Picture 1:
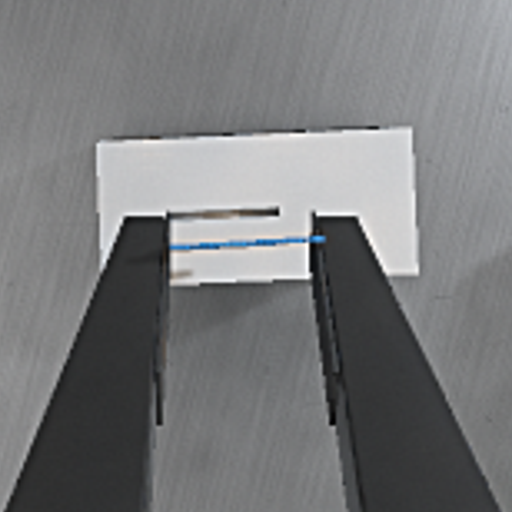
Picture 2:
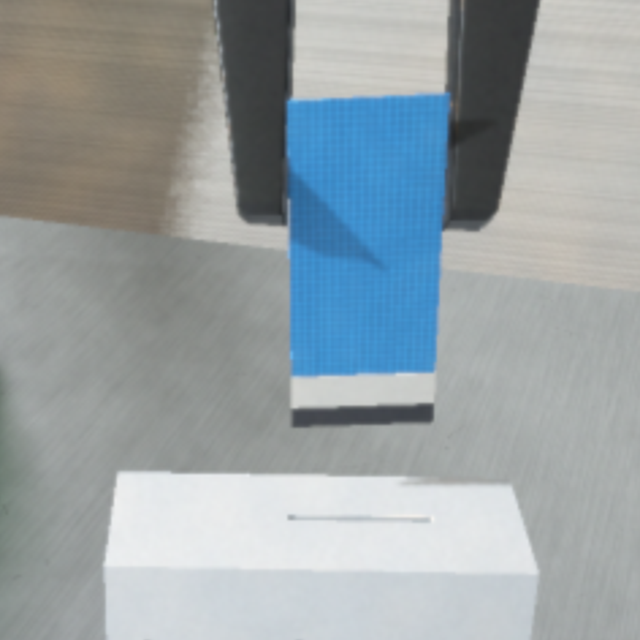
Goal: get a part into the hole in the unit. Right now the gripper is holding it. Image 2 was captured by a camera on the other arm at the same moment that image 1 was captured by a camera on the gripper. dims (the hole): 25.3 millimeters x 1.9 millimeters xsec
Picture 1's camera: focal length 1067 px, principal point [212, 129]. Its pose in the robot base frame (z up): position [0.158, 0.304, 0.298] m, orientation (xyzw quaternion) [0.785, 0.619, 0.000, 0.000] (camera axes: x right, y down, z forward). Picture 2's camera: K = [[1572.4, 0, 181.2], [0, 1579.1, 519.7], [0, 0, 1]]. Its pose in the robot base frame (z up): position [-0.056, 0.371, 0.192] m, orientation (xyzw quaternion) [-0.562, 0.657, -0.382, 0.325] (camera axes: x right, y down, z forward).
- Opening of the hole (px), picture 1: [223, 214]

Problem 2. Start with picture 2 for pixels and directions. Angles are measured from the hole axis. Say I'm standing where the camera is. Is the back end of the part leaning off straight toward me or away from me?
Toward

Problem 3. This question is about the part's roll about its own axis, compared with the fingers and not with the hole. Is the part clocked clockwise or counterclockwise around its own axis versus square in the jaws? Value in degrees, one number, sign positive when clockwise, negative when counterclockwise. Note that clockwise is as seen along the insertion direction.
-3
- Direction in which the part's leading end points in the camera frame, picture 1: [-0.05, 0.11, 0.99]
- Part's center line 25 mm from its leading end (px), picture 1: [234, 244]
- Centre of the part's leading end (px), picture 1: [226, 245]
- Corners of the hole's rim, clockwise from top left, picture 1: [168, 213], [278, 208], [278, 216], [168, 221]
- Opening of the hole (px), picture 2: [360, 517]
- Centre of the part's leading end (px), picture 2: [362, 423]

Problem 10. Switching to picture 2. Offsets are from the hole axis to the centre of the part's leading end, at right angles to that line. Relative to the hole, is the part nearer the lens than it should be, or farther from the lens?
Farther

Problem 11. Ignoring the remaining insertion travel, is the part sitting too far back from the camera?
Yes.
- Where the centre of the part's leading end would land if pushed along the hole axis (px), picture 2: [356, 503]

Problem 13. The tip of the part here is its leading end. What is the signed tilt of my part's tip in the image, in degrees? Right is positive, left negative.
2°

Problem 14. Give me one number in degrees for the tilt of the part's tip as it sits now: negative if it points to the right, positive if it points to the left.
-2°
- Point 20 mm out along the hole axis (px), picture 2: [367, 415]
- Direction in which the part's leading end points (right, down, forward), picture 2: [0.05, 0.81, 0.59]
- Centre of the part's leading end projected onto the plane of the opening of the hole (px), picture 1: [225, 237]
